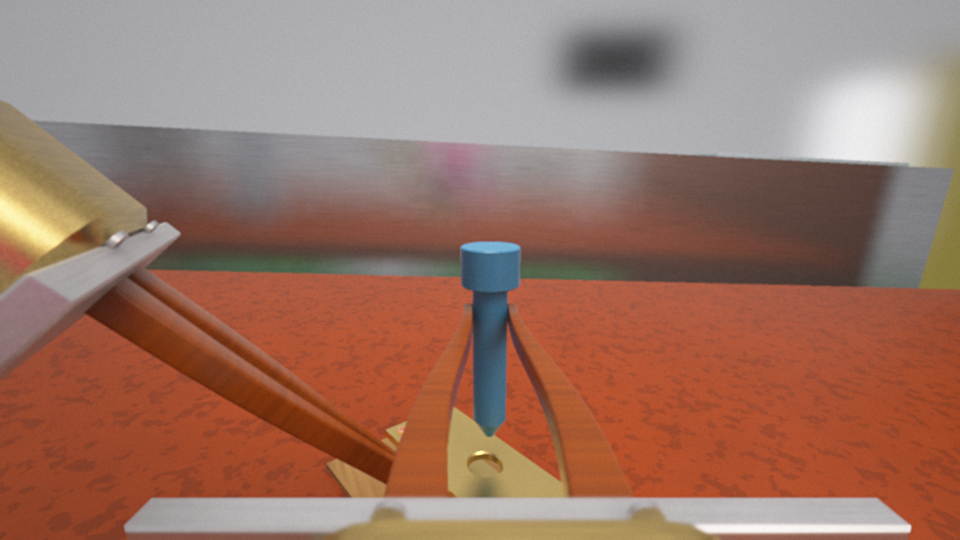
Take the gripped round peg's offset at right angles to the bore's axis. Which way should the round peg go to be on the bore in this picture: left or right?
left

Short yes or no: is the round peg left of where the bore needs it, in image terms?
No

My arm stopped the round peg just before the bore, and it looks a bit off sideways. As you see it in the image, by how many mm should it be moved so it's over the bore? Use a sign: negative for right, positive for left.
+1.0 mm

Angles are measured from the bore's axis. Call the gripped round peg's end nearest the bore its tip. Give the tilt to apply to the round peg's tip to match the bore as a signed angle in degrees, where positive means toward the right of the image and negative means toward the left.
-3°

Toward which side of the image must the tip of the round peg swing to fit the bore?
Left

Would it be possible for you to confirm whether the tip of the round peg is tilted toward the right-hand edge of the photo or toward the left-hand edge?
It is tilted toward the right-hand edge.

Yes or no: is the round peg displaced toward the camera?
No

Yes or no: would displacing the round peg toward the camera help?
Yes

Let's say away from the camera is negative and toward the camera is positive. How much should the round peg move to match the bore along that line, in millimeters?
+4.7 mm
